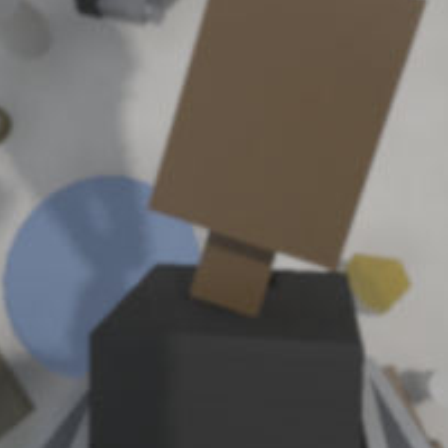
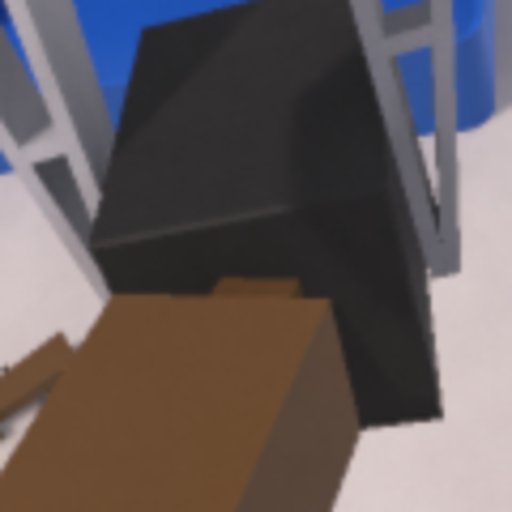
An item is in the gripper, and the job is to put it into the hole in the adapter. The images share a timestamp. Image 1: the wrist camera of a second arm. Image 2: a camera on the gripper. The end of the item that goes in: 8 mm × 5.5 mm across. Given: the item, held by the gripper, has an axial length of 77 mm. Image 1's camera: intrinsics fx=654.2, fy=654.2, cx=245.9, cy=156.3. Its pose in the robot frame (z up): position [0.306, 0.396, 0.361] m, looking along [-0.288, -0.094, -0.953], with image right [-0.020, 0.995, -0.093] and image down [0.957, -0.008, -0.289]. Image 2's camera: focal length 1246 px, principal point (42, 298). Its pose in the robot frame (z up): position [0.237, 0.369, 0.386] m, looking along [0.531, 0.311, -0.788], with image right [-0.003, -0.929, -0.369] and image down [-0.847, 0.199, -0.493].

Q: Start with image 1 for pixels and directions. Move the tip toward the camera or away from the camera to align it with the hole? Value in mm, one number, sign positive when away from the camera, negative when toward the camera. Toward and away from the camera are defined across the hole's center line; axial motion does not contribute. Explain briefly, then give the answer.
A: Image 1: tip at (226, 298), hole at (244, 279)
Image 2: tip at (266, 300), hole at (290, 393)
Let g be the gap along the axis, d the offset away from image 1's camera, and s the offset to the right in image 1
s ≈ -2.2 mm
In image 1 it looks -2.3 mm out along the axis: 0.96 g + 0.27 d = -2.3
In image 2 it looks -8.8 mm out along the axis: 0.67 g + 0.7 d + 0.26 s = -8.8
Solving: g = 1.2 mm, d = -12.9 mm
Final answer: 12.9

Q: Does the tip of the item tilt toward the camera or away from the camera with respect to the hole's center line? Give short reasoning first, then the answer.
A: If it were straight, the item would be seen about 73° from end-on
It's seen about 70° from end-on
Its tail end leans 73 - 70 = 3° toward the camera, so its tip points away from the camera
Final answer: away

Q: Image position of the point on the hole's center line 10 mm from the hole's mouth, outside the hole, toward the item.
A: (245, 206)

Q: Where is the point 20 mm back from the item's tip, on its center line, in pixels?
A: (277, 135)

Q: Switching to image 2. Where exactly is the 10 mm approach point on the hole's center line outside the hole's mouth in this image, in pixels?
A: (288, 462)

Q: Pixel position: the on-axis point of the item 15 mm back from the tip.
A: (214, 405)

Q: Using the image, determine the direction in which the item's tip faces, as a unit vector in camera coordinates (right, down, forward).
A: [0.42, -0.61, 0.67]

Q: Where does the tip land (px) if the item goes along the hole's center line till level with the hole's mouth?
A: (266, 292)

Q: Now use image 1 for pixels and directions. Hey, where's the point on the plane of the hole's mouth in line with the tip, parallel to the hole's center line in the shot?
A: (226, 309)

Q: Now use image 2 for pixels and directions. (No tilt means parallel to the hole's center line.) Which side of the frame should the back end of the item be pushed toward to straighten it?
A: Right

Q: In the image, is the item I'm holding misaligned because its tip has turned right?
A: Yes
